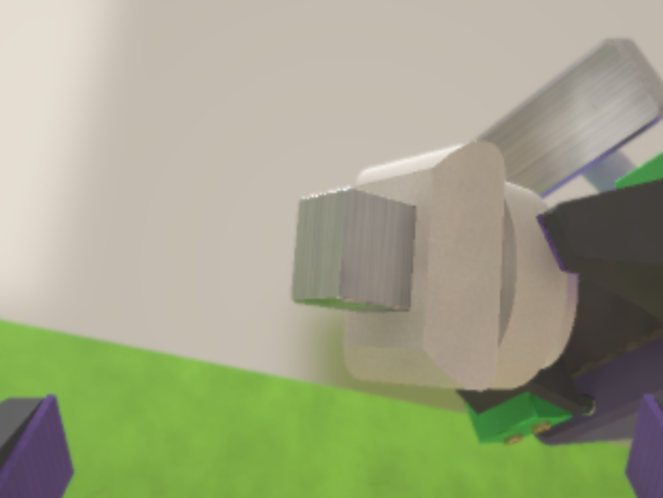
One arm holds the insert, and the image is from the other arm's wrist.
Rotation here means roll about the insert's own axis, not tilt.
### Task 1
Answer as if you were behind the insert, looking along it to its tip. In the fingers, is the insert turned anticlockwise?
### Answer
Yes

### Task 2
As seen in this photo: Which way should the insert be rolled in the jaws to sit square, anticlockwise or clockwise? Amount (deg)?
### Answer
Anticlockwise, 27°

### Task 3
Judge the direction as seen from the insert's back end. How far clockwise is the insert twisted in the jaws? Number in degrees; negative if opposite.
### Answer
-27
